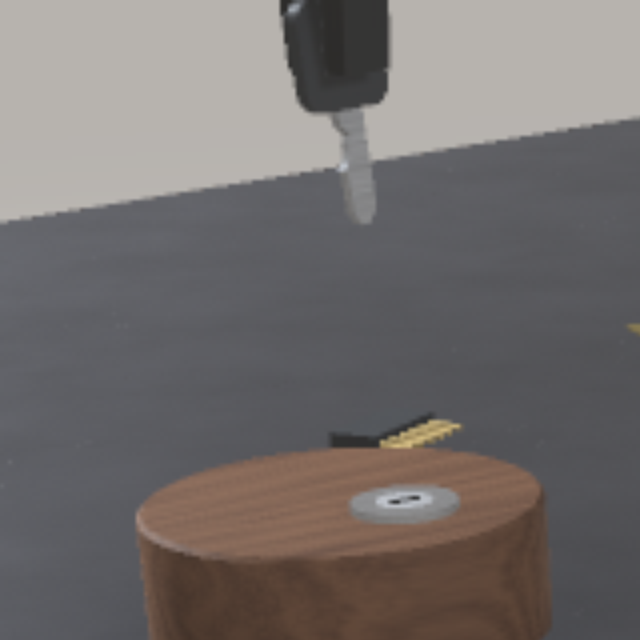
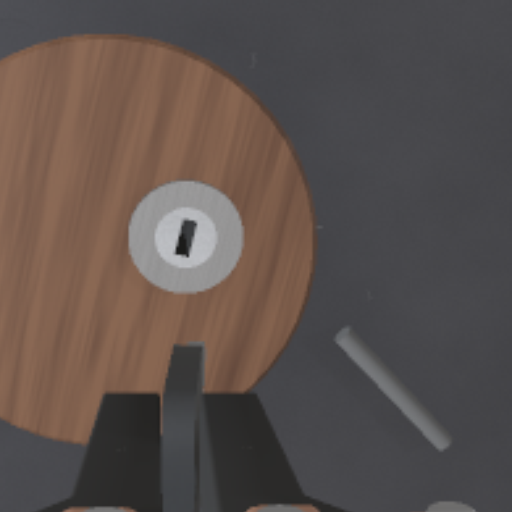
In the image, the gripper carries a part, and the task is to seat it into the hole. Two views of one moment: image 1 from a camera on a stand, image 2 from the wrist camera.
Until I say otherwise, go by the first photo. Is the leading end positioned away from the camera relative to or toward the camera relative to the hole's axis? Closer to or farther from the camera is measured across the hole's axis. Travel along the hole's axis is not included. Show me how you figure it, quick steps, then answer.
The first photo: leading end at (362, 224), hole at (404, 500)
The second photo: leading end at (197, 357), hole at (185, 237)
Let g be the gap along the axis, d the offset away from the first photo's camera, and s the offset to the right in the first photo
s ≈ -4.3 mm
In the first photo it looks 60.2 mm out along the axis: 0.96 g + 0.27 d = 60.2
In the second photo it looks 18.6 mm out along the axis: 0.21 g - 0.76 d - 0.62 s = 18.6
Solving: g = 63.7 mm, d = -3.4 mm
So: Toward
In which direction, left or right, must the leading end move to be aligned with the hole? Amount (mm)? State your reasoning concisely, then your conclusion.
Leading end at (362, 224), hole at (404, 500)
Gap along the axis ≈ 63.5 mm
Pushed straight in, it lands at (385, 505)
Its miss has a component of 19.0 px left
Scale that way ≈ 4.38 px/mm
Offset = 19.0 / 4.38 = 4.3 mm
So: 4.3 mm right
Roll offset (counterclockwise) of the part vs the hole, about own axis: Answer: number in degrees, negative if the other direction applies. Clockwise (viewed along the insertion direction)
13
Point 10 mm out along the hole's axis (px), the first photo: (400, 457)
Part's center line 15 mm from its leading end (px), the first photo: (352, 153)
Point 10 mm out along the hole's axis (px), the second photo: (187, 247)
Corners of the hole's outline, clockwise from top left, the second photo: (183, 218), (197, 222), (188, 257), (174, 253)
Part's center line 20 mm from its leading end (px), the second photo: (190, 406)
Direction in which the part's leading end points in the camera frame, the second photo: [0.06, -0.40, 0.91]
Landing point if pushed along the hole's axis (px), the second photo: (184, 262)
